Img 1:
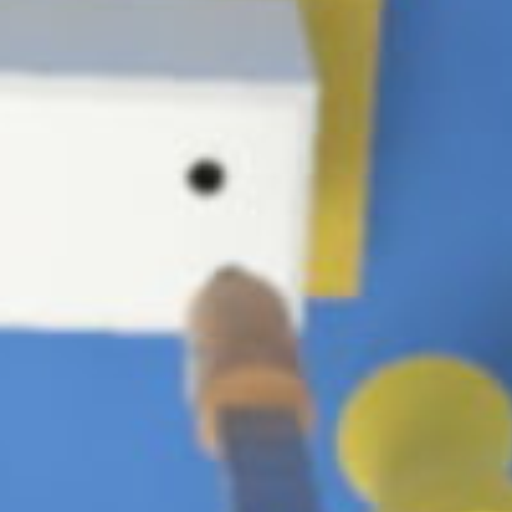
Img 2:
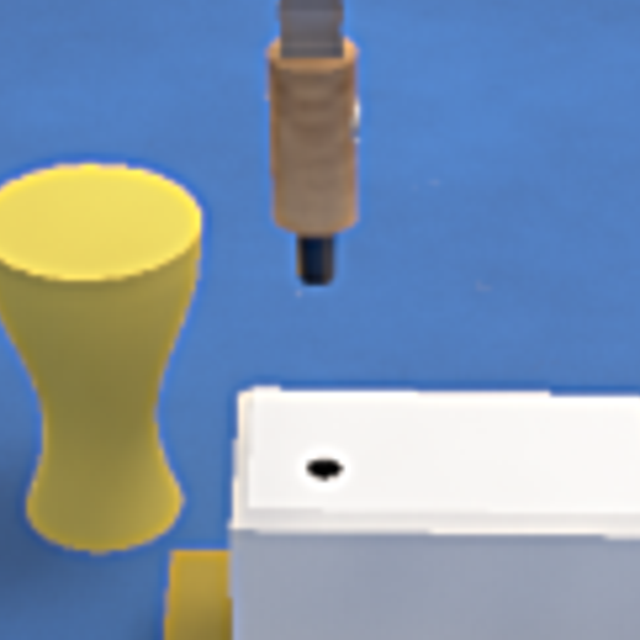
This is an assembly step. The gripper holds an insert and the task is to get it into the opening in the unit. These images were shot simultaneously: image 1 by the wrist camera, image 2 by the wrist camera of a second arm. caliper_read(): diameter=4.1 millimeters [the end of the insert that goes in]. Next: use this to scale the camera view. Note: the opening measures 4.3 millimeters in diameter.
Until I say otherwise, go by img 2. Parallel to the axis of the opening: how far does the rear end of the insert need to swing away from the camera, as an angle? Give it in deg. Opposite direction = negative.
0
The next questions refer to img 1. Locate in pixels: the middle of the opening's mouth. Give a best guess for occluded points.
[206, 177]
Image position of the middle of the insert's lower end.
[230, 284]
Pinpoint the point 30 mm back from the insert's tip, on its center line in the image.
[260, 441]
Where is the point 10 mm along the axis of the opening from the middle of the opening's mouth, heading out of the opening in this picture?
[209, 214]
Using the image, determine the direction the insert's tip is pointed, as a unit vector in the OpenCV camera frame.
[-0.05, -0.37, 0.93]
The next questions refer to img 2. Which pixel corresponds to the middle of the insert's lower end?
[316, 276]
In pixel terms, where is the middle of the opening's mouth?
[324, 468]
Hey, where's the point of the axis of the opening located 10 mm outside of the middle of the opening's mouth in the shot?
[326, 397]
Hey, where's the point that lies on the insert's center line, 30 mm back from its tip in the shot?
[311, 18]
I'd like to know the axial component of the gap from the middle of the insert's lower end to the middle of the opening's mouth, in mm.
25.4 mm
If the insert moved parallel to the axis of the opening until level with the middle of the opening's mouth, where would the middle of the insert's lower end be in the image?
[312, 466]
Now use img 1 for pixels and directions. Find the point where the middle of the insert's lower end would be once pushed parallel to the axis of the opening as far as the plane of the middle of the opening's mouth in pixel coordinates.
[219, 182]
